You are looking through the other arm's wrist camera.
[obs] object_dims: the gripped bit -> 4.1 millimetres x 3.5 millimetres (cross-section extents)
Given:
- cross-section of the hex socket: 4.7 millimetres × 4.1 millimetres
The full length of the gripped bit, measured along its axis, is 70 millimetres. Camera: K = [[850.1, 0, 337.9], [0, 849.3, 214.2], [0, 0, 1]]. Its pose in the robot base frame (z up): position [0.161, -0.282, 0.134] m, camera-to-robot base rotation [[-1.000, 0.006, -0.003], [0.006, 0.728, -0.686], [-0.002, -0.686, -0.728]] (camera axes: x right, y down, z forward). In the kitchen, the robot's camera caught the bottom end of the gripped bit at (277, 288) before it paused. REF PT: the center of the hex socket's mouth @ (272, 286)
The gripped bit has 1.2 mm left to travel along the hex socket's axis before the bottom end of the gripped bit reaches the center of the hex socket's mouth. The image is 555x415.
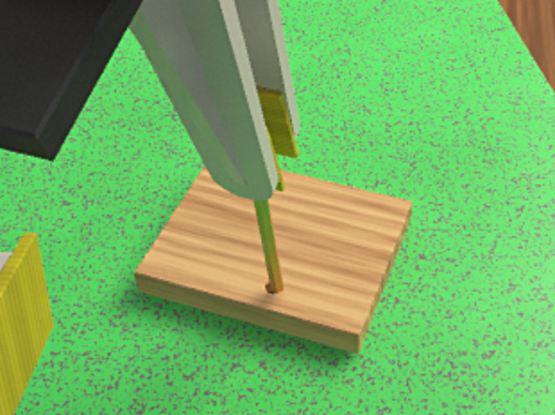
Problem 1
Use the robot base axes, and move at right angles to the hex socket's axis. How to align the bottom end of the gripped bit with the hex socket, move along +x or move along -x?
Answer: +x
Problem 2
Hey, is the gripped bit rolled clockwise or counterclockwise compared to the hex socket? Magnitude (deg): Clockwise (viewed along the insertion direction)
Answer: Unclear from this view: somewhere between 18.0° clockwise and 20.0° counterclockwise. I'd look again from closer, or from another side.
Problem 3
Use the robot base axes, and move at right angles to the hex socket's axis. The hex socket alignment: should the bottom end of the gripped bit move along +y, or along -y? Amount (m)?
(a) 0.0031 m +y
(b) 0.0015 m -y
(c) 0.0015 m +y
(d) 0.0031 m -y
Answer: b
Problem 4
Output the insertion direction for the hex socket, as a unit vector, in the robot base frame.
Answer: [0.00, 0.00, -1.00]
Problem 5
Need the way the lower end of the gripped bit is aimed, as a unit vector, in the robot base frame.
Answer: [-0.06, 0.00, -1.00]
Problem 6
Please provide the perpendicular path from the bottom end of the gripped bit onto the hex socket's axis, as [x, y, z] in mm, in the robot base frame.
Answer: [1.7, -1.5, 0.0]
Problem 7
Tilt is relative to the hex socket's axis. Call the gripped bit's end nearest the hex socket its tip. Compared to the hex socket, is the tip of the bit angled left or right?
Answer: Right.
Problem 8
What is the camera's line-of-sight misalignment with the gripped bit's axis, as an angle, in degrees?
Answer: 39.0
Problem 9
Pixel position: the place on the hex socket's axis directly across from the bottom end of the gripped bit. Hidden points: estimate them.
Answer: (272, 284)
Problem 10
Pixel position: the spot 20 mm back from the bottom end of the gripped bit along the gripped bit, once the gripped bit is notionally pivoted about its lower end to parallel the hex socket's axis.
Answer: (273, 242)
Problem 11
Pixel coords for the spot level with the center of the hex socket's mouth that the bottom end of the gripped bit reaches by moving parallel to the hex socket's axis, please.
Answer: (277, 290)
